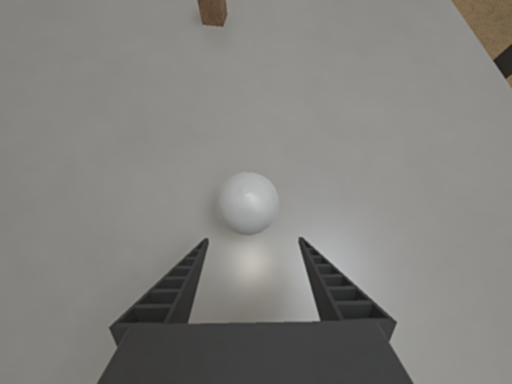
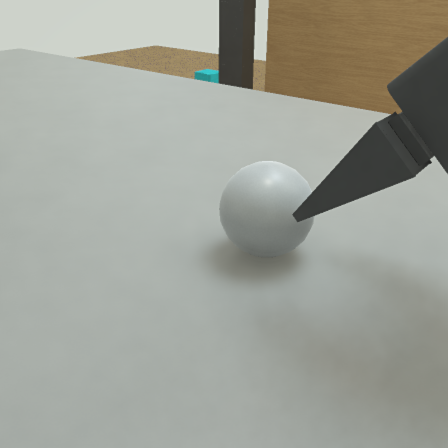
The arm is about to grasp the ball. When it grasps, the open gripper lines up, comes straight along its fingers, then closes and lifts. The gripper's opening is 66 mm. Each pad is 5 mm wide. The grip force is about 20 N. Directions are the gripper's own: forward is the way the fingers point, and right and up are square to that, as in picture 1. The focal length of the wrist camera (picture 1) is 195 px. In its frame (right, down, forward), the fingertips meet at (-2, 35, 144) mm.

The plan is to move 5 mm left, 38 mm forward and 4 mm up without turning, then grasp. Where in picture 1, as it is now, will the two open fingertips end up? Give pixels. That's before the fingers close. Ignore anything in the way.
(212, 211) and (284, 211)

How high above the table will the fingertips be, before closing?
18 mm

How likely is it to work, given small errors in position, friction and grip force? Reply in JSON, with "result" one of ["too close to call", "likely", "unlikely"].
{"result": "likely"}
